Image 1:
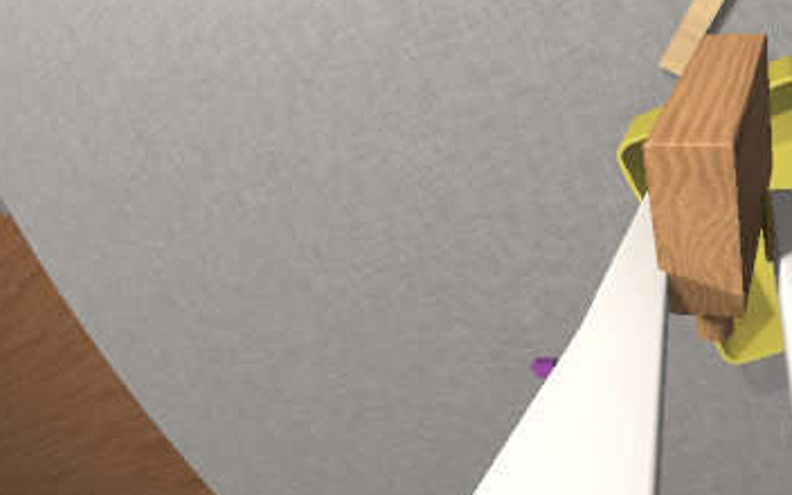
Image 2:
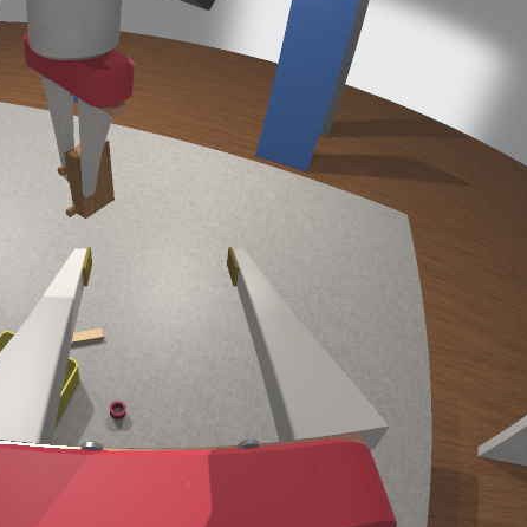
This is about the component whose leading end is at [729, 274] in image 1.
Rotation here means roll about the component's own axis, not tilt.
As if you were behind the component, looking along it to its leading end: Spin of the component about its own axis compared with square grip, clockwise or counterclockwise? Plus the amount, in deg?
clockwise, 10°
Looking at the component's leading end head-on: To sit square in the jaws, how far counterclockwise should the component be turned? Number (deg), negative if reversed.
-10
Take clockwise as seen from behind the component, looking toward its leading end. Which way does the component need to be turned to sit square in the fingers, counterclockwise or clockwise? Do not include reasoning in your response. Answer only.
counterclockwise
